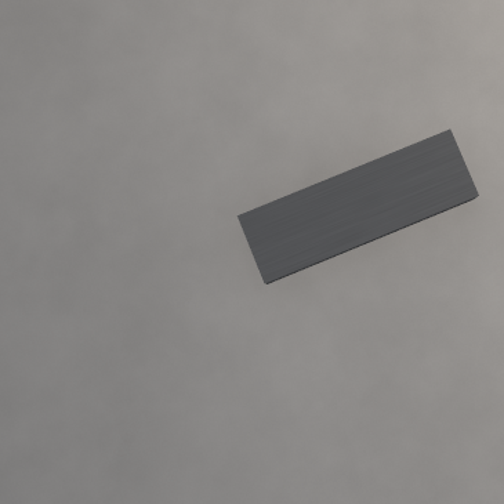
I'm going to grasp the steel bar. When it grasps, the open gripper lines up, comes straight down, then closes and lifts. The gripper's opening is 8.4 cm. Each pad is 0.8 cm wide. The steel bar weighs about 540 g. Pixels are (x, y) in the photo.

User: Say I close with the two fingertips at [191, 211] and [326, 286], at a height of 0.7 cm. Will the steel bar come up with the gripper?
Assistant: No
